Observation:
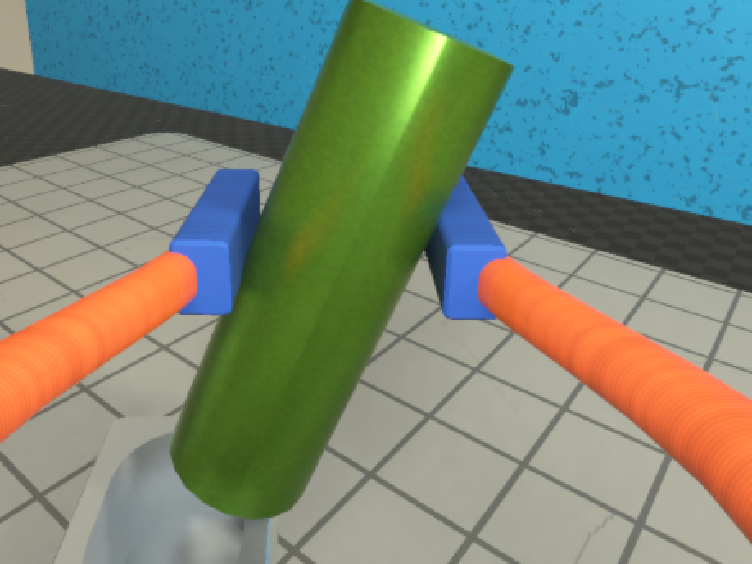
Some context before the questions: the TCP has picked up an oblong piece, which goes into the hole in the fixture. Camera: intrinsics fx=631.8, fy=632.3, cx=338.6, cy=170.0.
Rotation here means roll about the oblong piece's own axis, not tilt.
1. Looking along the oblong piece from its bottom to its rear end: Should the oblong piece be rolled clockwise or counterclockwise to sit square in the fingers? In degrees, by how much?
0 deg
